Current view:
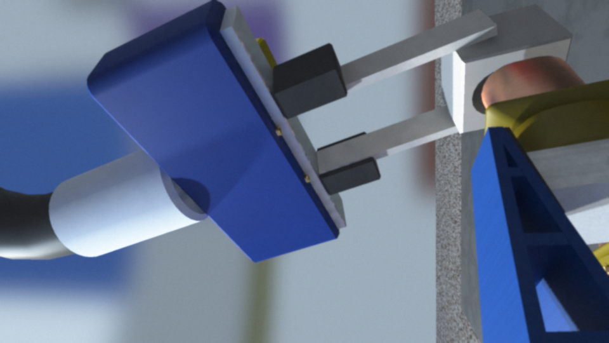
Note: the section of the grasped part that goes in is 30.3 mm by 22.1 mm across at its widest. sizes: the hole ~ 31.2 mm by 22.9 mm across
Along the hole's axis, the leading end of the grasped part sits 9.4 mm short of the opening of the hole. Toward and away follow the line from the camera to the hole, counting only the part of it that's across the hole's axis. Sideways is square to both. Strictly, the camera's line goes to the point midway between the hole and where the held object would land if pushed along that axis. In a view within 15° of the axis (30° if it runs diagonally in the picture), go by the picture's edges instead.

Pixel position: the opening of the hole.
[510, 90]
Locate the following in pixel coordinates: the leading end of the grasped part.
[522, 83]
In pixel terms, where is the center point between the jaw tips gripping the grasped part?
[566, 147]
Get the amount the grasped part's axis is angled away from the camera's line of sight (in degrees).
41°
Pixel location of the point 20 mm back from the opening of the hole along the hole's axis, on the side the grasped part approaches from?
[532, 118]
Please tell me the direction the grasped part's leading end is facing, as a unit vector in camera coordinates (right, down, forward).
[0.04, -0.71, 0.70]
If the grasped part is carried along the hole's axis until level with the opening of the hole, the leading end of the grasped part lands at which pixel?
[512, 71]
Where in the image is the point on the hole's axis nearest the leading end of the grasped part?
[520, 102]
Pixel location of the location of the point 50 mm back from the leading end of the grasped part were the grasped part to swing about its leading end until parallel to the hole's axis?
[598, 175]
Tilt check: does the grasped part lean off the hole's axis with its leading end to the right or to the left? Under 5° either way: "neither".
neither
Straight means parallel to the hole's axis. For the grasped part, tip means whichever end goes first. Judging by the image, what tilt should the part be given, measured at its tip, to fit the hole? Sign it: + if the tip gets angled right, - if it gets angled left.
-3°
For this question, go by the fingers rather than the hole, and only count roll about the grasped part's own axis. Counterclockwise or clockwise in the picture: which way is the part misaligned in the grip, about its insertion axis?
counterclockwise
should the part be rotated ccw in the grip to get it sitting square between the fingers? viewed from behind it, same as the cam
no
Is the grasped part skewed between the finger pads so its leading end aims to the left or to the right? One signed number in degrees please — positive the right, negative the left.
3
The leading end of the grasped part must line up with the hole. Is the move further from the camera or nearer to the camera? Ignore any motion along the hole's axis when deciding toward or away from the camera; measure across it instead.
Further
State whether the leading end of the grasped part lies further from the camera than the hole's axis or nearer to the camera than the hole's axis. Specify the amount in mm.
Nearer, 7.9 mm
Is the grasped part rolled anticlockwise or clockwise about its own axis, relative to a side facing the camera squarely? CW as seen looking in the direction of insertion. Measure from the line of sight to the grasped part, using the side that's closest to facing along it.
Clockwise
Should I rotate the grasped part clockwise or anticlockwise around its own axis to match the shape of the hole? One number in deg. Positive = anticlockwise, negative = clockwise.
-2
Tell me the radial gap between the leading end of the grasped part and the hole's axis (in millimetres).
9.2 mm
